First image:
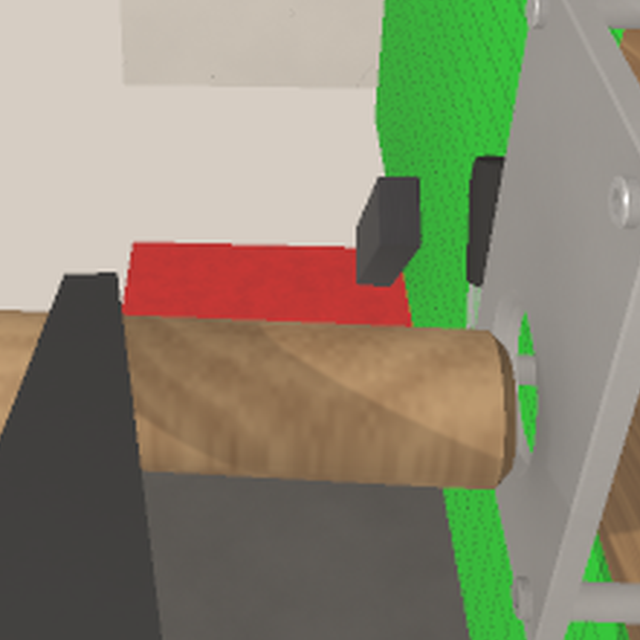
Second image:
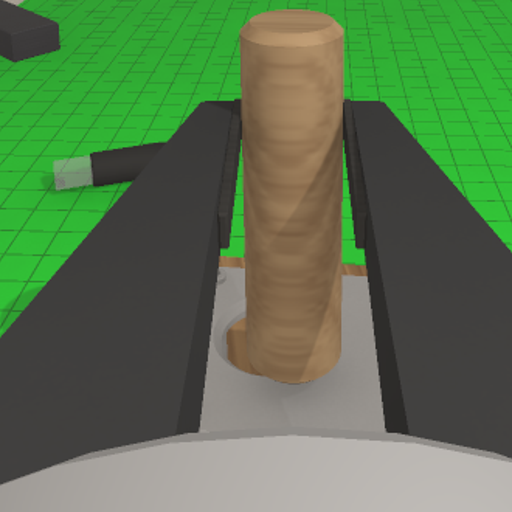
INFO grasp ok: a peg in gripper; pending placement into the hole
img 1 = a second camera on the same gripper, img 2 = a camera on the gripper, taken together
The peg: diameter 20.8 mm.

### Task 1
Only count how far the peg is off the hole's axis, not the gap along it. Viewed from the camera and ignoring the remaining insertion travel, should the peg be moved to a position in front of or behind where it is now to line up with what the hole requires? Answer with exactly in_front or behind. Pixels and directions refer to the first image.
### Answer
behind

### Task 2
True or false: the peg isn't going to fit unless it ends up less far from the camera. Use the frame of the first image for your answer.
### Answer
False

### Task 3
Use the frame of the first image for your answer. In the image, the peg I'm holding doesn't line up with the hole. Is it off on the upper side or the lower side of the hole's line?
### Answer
lower

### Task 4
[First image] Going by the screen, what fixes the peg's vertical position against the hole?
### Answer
Bring it higher

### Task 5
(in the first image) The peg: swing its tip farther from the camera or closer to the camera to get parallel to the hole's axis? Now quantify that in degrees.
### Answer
farther, 1°
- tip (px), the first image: (503, 409)
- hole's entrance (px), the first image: (512, 380)
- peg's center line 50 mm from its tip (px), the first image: (135, 391)
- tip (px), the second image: (294, 355)
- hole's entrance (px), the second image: (270, 332)
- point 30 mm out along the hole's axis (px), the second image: (269, 219)
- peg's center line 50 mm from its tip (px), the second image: (292, 144)
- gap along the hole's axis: 4 mm
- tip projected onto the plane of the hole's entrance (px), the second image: (294, 371)
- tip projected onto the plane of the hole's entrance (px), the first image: (536, 410)
